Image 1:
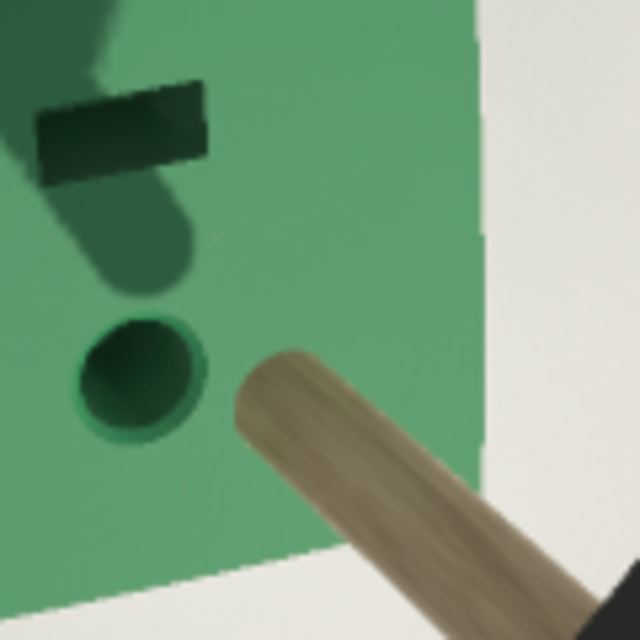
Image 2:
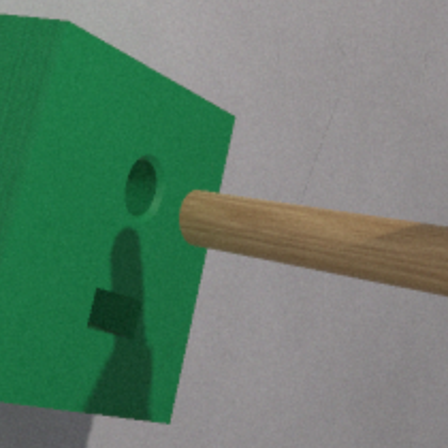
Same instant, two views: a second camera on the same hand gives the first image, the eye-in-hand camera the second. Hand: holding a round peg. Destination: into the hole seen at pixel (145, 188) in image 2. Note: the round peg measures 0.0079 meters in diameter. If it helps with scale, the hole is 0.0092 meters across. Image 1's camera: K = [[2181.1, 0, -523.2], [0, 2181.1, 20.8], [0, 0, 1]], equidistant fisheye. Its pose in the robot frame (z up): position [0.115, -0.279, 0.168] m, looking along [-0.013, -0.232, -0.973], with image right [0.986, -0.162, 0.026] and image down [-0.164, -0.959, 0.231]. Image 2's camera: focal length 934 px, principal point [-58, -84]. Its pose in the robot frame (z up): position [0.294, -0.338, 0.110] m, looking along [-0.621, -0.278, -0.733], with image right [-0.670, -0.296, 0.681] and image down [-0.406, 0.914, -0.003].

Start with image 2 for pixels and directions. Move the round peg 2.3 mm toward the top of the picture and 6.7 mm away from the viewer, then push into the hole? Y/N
No. Tilt the round peg's rear end 4° toward the bottom of the picture and 6° away from the viewer, pivoting on its tip. Then make that move, and slide it straight in.
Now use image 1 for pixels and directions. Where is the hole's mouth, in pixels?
[140, 379]
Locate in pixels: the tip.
[282, 400]
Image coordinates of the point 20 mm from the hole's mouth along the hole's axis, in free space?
[227, 490]
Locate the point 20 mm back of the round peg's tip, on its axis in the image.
[425, 531]
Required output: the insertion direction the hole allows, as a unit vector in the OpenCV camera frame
[-0.03, -0.23, 0.97]
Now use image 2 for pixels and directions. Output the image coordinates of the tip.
[196, 217]
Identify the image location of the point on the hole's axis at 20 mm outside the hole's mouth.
[258, 217]
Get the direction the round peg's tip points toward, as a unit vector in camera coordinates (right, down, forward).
[-0.61, 0.11, 0.78]
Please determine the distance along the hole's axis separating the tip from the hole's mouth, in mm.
14.0
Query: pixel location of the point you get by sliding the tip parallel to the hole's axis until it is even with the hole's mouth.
[119, 197]
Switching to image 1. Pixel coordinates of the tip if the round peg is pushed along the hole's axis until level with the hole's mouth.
[217, 329]
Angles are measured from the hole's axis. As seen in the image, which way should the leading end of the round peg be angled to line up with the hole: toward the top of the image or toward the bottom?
bottom
